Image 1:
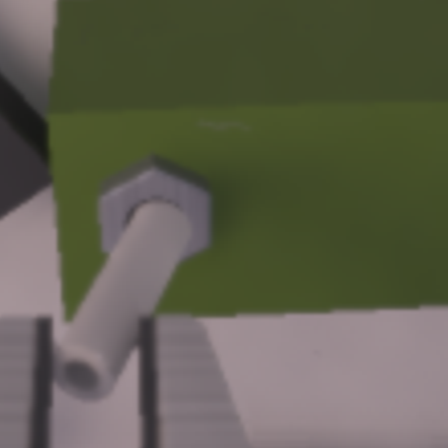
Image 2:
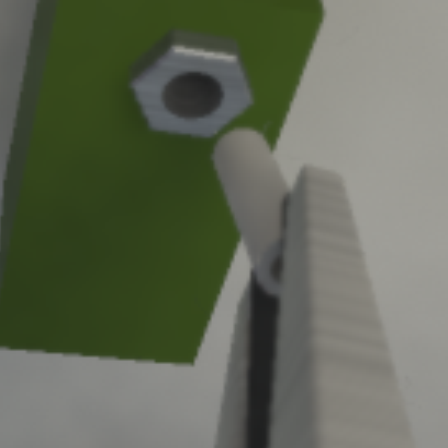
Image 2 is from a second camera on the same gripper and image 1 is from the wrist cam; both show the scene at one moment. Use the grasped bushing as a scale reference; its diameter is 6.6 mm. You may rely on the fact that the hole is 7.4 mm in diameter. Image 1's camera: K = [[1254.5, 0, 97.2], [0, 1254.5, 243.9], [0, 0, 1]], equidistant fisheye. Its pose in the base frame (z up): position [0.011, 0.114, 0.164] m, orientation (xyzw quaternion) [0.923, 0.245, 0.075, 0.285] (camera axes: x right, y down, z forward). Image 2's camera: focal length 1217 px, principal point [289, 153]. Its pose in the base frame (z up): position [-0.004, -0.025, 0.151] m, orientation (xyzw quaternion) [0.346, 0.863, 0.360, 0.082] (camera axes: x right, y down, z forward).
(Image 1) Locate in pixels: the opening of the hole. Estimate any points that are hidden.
[155, 224]

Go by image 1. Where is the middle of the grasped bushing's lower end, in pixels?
[162, 226]

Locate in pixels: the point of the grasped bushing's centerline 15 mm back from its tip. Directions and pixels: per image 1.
[120, 303]

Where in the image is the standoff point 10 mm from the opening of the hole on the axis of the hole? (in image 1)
[159, 273]

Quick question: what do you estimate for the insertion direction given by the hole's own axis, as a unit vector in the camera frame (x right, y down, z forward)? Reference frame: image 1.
[0.00, -0.56, 0.83]

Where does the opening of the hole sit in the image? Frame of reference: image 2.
[192, 95]

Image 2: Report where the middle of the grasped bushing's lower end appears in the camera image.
[241, 154]

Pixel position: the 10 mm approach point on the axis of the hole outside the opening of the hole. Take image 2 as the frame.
[197, 152]

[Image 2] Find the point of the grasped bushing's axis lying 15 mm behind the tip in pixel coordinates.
[266, 212]

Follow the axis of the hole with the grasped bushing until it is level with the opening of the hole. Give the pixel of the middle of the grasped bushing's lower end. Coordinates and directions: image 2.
[235, 105]

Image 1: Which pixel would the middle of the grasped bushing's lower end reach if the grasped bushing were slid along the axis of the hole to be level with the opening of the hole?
[159, 185]

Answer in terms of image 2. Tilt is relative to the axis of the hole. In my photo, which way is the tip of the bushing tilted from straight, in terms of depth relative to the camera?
Away from the camera

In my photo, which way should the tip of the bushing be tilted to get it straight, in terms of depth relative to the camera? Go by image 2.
Toward the camera

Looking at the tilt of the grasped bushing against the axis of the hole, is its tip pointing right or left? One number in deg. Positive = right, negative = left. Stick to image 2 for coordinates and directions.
-6.7

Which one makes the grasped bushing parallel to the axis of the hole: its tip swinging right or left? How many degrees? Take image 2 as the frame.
6.7° right

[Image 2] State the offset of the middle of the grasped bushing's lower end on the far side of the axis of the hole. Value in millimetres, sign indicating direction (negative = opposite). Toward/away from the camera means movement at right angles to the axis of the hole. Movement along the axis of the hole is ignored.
2.2

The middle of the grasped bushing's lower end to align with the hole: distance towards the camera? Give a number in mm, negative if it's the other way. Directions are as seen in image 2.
2.2

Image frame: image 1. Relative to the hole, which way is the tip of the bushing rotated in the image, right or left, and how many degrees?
Right, 18.8 degrees

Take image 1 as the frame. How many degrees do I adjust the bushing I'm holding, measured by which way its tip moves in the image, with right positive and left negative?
-18.8°

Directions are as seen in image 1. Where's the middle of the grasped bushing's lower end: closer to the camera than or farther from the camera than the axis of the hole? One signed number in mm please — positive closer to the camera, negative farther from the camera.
5.4

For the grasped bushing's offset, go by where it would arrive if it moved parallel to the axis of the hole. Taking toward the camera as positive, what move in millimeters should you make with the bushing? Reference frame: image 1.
-5.4 mm

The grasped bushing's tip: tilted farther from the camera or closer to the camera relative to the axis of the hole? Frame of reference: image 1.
farther

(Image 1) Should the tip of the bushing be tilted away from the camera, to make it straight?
No
